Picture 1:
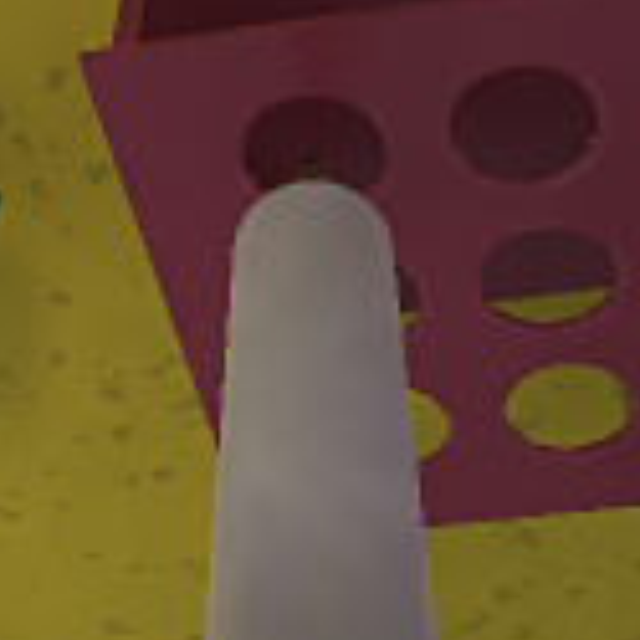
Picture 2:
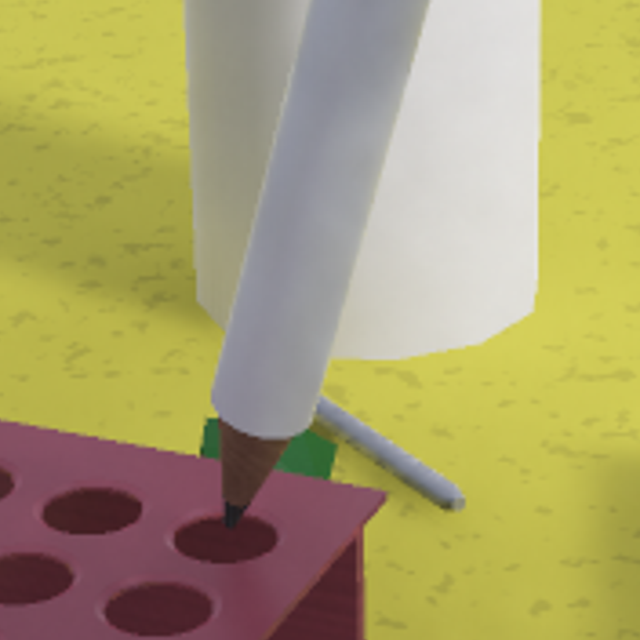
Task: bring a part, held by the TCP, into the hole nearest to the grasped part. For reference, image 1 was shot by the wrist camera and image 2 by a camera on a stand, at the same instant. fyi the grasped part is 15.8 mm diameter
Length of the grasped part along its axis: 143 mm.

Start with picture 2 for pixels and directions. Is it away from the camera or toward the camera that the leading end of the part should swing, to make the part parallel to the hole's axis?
Toward

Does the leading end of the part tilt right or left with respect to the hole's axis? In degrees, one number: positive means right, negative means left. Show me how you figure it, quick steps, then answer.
Leading end at [229, 525]
50 mm back along its center line: [296, 273]
If it were straight, that would be at [215, 230]
The difference has a component of 78.5 px right
At about 6.84 px/mm, that's 78.5 / 6.84 = 11.5 mm
Its rear end leans asin(11.5 / 50) = 13° that way, so its leading end points left
So: -13
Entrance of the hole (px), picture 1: [313, 159]
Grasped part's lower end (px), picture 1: [311, 162]
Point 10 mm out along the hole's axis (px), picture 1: [310, 218]
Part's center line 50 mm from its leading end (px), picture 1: [315, 373]
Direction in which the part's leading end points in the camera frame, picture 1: [0.00, -0.44, 0.90]
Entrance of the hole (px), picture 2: [225, 533]
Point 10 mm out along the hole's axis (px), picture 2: [222, 476]
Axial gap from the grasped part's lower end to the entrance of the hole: 1.5 mm
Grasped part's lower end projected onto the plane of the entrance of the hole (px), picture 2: [230, 534]
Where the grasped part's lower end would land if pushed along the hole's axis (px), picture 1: [311, 153]
